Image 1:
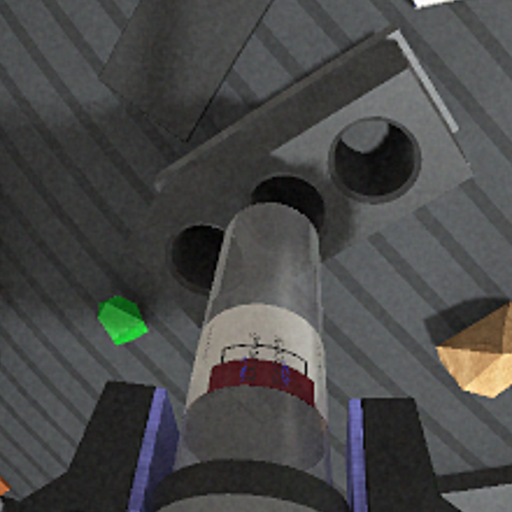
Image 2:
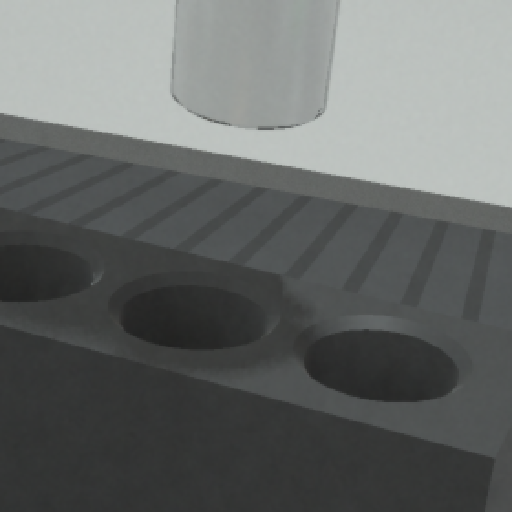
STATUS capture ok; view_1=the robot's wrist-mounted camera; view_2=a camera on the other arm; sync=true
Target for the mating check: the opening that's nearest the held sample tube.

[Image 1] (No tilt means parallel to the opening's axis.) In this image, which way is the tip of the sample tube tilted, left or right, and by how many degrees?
Left, 3 degrees

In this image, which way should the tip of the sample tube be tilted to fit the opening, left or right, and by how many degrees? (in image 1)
Right, 3 degrees

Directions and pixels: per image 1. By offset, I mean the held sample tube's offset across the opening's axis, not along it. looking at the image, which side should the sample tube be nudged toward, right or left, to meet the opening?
right

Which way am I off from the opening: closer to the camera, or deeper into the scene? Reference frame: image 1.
Closer to the camera.
